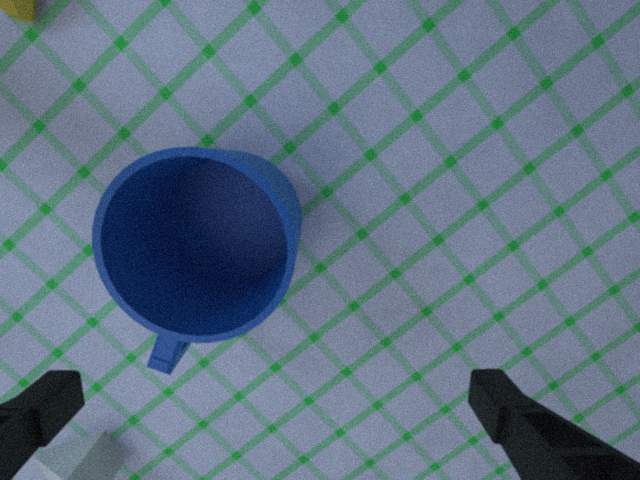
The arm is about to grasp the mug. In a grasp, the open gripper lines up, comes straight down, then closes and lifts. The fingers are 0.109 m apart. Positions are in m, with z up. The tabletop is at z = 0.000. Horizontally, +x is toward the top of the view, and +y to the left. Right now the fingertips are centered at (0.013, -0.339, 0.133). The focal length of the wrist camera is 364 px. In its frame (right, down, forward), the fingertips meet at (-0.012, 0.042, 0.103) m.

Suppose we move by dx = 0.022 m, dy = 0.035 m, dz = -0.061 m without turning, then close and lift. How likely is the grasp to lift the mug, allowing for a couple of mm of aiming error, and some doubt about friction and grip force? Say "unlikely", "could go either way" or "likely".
likely

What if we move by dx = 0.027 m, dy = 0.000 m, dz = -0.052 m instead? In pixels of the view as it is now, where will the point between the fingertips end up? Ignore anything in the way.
(288, 249)

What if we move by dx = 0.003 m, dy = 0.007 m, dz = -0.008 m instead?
(256, 361)

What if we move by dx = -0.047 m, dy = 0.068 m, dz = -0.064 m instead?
(151, 393)

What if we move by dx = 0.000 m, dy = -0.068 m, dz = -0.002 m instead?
(512, 380)

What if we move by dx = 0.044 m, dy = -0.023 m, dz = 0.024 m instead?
(376, 259)

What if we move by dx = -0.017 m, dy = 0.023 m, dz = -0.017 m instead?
(216, 402)

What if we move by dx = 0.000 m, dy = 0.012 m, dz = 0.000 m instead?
(236, 387)
